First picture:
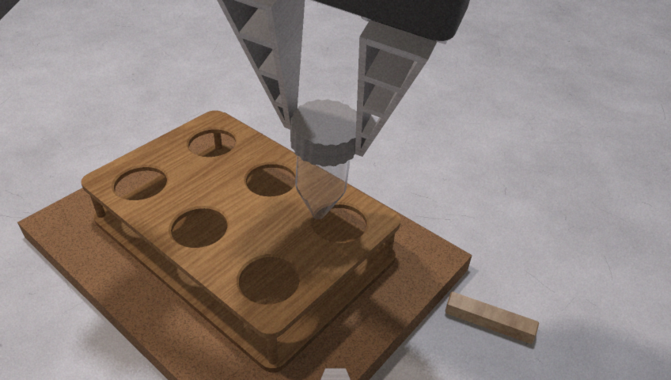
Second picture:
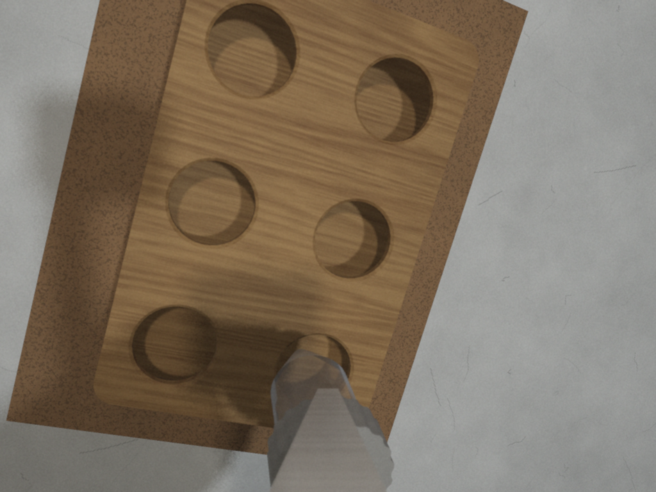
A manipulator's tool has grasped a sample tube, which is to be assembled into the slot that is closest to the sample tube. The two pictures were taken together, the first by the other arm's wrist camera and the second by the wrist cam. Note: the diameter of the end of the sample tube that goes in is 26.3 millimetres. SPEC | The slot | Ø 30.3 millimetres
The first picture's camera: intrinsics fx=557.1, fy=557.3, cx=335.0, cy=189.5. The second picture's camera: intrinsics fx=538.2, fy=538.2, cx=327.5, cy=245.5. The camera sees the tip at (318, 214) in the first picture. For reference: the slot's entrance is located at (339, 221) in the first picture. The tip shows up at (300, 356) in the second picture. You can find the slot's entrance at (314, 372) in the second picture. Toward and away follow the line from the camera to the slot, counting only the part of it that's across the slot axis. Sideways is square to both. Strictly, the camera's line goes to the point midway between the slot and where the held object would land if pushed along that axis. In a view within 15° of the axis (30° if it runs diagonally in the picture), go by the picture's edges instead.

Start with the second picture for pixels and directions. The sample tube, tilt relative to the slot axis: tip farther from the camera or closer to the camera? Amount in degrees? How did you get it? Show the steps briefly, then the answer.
If it were straight, the sample tube would be seen about 26° from end-on
It's seen about 29° from end-on
Its back end leans 29 - 26 = 3° farther from the camera, so its tip points closer to the camera
So: 3° closer

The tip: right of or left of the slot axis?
Left

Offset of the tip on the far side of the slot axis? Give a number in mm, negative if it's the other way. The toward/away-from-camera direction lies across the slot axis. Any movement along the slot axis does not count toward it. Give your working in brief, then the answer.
The second picture: tip at (300, 356), slot at (314, 372)
The first picture: tip at (318, 214), slot at (339, 221)
Let g be the gap along the axis, d the offset away from the second picture's camera, and s the offset to the right in the second picture
s ≈ -2.1 mm
In the second picture it looks -7.4 mm out along the axis: 0.47 g + 0.88 d + 0.01 s = -7.4
In the first picture it looks 3.1 mm out along the axis: 0.71 g + 0.03 d + 0.7 s = 3.1
Solving: g = 6.9 mm, d = -12.1 mm
So: -12.1

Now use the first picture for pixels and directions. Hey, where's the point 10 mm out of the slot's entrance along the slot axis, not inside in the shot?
(340, 208)

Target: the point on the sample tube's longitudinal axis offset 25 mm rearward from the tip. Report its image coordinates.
(321, 182)

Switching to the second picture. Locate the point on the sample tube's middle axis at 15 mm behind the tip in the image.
(306, 377)

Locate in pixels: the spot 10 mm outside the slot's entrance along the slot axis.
(320, 383)

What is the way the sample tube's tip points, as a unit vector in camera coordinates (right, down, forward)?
[-0.18, -0.28, 0.94]

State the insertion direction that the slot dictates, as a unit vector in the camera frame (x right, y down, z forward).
[-0.24, -0.20, 0.95]

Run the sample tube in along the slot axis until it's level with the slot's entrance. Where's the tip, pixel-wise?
(297, 349)

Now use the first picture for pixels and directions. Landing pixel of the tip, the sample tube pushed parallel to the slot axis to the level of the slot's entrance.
(318, 223)

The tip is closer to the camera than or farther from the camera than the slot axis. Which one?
Closer

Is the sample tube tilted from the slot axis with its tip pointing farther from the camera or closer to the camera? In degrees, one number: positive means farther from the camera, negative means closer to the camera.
+5

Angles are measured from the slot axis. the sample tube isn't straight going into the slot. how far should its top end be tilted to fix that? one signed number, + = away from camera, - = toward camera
+5°
